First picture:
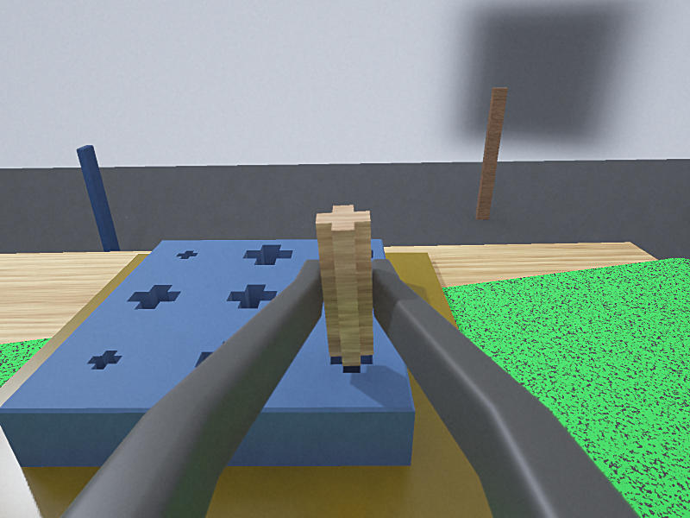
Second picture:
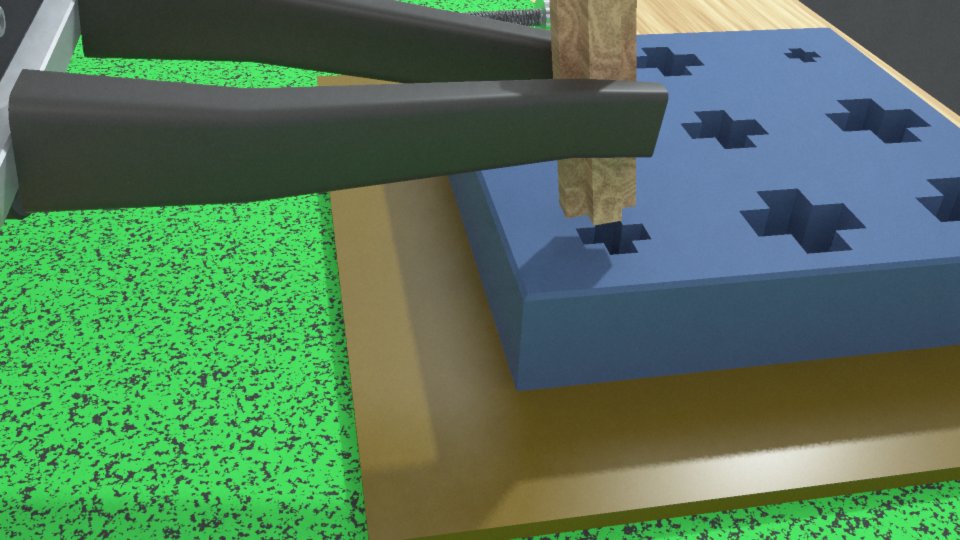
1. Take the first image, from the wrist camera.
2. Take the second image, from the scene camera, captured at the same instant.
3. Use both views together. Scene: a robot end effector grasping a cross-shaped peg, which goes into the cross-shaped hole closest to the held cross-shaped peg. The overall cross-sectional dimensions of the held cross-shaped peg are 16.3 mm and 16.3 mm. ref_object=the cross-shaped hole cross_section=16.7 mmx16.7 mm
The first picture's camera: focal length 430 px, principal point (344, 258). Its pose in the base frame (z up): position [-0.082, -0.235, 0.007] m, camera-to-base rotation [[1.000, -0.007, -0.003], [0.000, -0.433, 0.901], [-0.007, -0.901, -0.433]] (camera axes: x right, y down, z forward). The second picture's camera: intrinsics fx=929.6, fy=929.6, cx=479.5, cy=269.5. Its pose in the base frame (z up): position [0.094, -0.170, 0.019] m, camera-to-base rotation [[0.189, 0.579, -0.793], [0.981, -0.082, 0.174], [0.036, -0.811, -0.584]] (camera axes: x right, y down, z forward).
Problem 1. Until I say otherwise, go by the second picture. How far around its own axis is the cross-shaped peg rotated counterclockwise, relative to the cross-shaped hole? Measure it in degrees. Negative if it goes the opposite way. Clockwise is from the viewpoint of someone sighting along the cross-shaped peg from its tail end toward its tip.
0
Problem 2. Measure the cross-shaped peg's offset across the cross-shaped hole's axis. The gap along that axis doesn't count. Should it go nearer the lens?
No
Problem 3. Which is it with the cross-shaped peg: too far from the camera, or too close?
Too close to the camera, 2 mm.
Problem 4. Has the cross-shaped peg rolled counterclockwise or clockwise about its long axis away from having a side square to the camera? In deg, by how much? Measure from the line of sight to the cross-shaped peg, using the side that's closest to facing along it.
counterclockwise, 16°
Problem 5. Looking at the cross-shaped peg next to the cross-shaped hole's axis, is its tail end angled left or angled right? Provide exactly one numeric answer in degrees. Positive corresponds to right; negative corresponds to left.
-7
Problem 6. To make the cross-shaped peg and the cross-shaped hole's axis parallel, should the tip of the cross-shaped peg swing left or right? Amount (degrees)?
left, 7°
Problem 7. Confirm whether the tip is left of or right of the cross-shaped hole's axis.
left
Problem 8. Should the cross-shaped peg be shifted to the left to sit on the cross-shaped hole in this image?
No
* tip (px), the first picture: (351, 349)
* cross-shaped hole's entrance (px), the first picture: (351, 358)
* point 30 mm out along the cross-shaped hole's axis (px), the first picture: (351, 292)
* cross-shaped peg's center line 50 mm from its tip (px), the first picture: (343, 231)
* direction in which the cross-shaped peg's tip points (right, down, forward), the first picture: [0.05, 0.84, 0.54]
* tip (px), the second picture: (597, 205)
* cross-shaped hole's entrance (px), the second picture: (613, 233)
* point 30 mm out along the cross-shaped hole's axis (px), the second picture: (629, 119)
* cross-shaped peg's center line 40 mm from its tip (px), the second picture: (593, 38)
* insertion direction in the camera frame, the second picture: [-0.04, 0.81, 0.58]
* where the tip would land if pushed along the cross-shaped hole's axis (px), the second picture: (593, 235)
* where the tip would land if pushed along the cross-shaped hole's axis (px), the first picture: (351, 366)
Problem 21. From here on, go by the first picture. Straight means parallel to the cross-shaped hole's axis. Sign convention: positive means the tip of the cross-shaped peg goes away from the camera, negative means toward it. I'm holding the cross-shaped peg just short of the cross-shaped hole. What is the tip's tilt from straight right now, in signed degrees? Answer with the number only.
7
